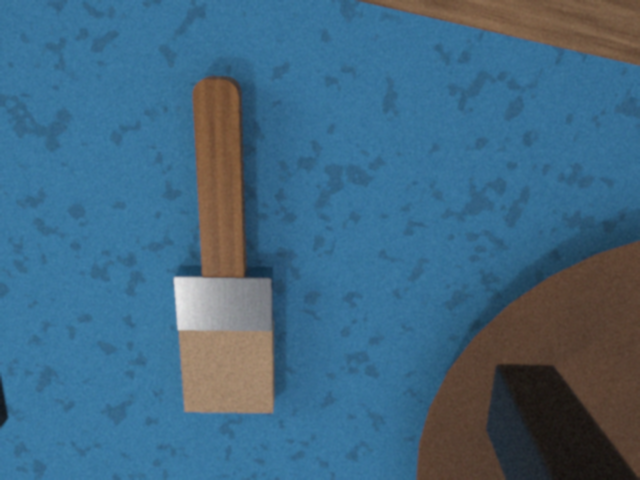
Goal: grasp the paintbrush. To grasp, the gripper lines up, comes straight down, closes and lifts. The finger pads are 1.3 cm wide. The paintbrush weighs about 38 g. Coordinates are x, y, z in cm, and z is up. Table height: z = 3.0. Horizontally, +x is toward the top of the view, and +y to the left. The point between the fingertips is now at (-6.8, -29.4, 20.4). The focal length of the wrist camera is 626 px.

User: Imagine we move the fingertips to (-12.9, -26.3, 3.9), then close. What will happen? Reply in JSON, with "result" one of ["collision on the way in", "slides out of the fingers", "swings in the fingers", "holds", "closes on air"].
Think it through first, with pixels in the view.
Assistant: Open fingertips: (134, 288) and (313, 293)
Their height above the table: 0.9 cm
Way in: clear.
The fingers overlap it by 0.4 cm from their tips.
Width at the pads: 4.1 cm
Once gripped, the pads press on it head-on.
Weight: about 38 g
Center of mass: (225, 283), 0.1 cm horizontally from the middle of where it's gripped
The pads can hold that.
Answer: {"result": "holds"}
